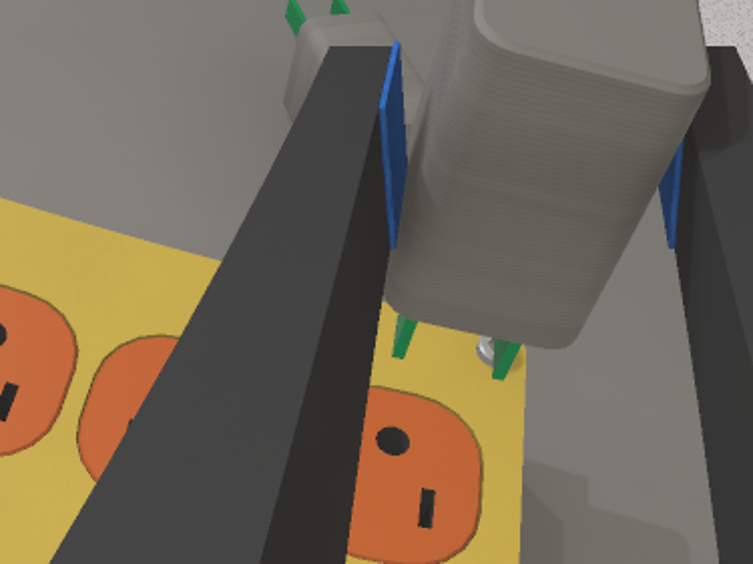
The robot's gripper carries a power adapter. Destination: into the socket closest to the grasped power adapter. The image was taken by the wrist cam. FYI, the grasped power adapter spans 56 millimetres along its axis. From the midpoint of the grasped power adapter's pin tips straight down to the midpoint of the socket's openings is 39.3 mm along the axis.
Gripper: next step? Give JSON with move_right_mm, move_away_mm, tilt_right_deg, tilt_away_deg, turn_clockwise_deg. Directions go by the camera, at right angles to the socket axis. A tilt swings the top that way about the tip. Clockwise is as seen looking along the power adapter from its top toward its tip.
{"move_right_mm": 0.1, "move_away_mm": -0.2, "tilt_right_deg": 0, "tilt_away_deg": 0, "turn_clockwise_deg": 0}
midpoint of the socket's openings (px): x=389, y=472
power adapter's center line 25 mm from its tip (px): x=506, y=187
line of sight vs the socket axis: 32°
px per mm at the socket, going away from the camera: 5.4
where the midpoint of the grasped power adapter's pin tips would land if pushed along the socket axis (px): x=389, y=470
